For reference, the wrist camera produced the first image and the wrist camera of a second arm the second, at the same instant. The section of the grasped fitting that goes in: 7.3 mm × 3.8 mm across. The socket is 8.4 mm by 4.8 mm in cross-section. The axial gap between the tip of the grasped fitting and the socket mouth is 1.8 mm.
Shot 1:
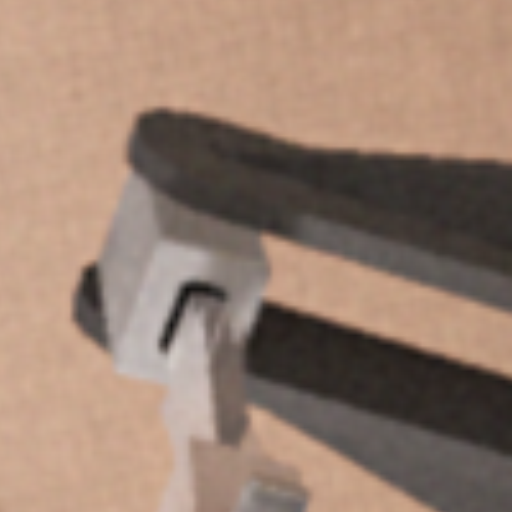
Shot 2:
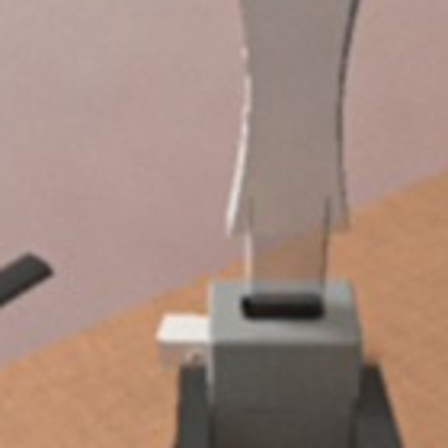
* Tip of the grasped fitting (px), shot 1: (198,329)
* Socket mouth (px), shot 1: (192,321)
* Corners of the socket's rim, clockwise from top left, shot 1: (183,275), (232,289), (201,365), (153,352)
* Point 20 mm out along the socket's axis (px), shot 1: (218,428)
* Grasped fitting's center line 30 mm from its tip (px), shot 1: (216,494)
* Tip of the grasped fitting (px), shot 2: (285,293)
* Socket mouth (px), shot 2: (283,307)
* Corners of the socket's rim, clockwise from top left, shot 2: (239,293), (323,292), (327,320), (241,321)
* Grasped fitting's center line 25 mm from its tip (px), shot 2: (296,41)
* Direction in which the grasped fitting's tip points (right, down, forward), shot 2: [0.00, 0.86, 0.52]
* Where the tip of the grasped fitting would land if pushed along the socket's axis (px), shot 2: (284,309)
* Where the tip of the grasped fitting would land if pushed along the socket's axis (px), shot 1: (196,320)
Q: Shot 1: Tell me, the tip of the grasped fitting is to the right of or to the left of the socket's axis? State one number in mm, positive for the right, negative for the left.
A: 0
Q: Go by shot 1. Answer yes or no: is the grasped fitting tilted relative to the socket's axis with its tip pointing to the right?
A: Yes
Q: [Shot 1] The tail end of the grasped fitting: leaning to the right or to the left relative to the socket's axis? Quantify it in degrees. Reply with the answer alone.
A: Left, 3.3°
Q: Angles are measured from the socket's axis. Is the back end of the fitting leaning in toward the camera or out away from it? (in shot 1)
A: toward
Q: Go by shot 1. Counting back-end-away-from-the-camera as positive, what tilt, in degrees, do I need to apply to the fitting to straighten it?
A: 2.5 degrees
